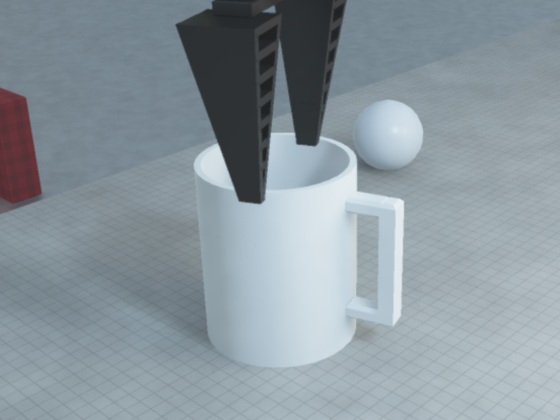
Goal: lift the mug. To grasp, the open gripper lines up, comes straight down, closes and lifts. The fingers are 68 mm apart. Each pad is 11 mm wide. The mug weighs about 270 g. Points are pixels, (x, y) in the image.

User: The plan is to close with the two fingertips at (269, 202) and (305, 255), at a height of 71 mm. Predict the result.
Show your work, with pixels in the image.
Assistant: Way in: clear.
The fingers overlap it by 31 mm from their tips.
Width at the pads: 3 mm
Once gripped, the pads press on it head-on.
Weight: about 270 g
Center of mass: (288, 259), 38 mm horizontally from the middle of where it's gripped
The pads can hold that.
Answer: It's held firmly, and lifts cleanly.
